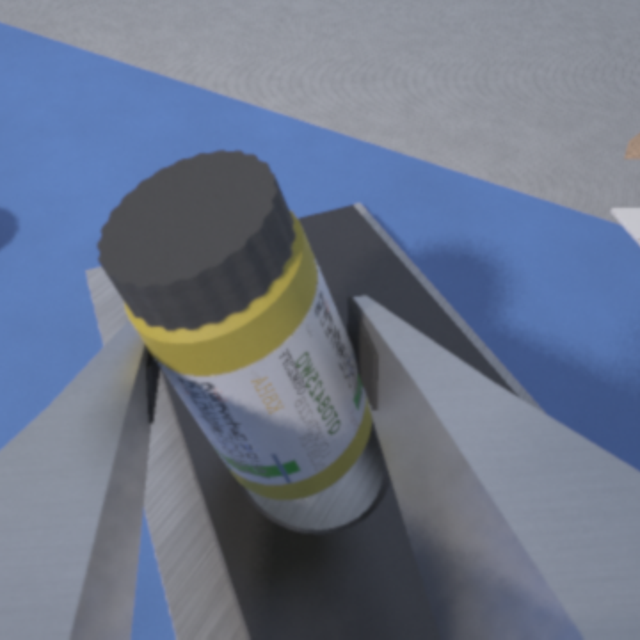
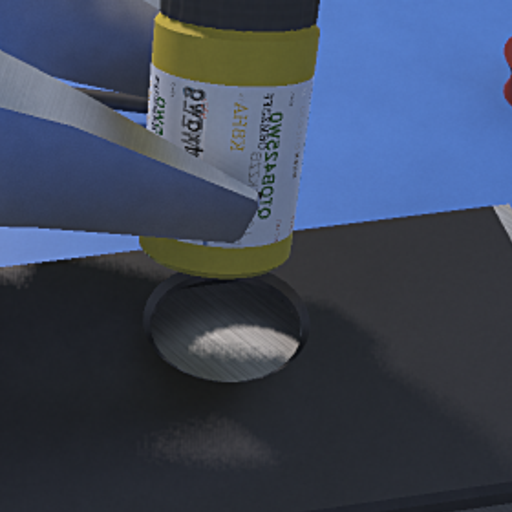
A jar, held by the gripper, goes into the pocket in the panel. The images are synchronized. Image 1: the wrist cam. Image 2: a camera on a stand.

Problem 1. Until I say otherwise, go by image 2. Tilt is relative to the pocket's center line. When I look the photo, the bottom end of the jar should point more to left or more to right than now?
right

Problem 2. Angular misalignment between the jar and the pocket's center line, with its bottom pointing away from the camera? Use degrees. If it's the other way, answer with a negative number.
-21.8

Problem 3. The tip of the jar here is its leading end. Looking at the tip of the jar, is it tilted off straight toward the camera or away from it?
Toward

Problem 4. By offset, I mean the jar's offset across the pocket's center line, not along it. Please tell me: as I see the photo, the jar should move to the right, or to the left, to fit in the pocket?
To the right

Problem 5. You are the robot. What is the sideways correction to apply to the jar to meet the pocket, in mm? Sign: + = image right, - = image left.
+4.8 mm

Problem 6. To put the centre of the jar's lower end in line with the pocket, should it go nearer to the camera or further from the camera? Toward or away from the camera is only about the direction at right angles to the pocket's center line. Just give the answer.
Nearer

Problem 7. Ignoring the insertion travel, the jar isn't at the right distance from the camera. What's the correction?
Bring it closer to the camera.
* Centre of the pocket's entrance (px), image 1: (309, 444)
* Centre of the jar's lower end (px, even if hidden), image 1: (296, 420)
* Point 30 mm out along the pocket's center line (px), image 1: (319, 371)
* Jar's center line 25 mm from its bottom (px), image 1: (263, 358)
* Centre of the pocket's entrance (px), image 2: (226, 319)
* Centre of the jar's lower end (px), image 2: (213, 252)
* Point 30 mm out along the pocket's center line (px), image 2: (233, 235)
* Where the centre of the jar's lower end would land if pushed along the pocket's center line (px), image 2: (209, 303)
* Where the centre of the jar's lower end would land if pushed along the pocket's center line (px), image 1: (291, 463)
